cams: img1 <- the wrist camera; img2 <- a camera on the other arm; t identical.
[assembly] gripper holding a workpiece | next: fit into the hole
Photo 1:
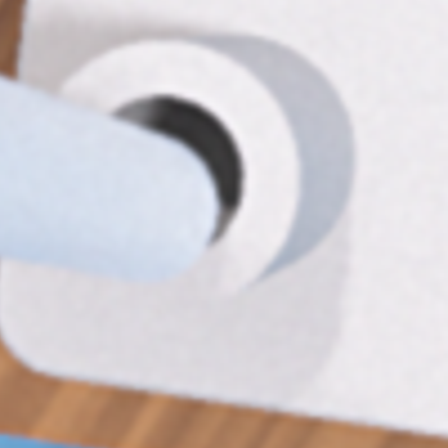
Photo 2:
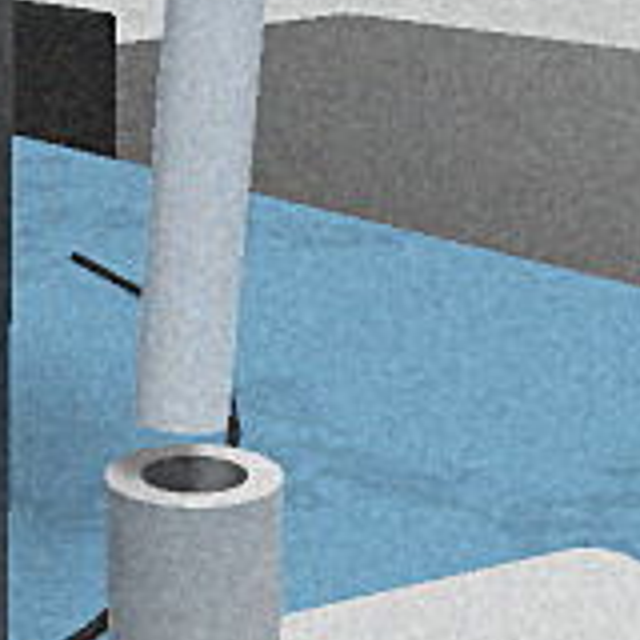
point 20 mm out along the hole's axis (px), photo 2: (194, 276)
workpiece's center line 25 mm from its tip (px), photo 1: (35, 178)
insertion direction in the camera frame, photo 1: [0.30, -0.05, 0.95]

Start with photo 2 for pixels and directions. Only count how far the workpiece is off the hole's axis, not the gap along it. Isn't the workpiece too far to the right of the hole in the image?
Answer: No

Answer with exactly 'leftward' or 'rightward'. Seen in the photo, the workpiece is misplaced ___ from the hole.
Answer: leftward
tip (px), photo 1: (143, 208)
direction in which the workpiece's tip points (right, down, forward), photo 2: [-0.06, 0.98, 0.17]
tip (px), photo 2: (179, 422)
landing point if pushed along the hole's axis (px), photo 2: (179, 477)
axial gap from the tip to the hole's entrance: 5.7 mm
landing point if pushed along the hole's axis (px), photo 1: (160, 202)
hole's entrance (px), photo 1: (162, 177)
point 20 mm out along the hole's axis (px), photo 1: (96, 197)
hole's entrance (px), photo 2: (194, 474)

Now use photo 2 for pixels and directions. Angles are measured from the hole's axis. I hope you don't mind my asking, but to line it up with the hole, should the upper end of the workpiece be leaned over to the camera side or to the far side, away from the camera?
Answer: Camera side

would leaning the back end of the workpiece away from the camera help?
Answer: no

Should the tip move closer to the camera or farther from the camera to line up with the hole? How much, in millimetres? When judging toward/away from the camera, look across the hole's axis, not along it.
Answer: farther, 0.9 mm

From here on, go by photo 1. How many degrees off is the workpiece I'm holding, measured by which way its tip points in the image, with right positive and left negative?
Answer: 2.6°

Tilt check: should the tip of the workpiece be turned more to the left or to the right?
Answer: left
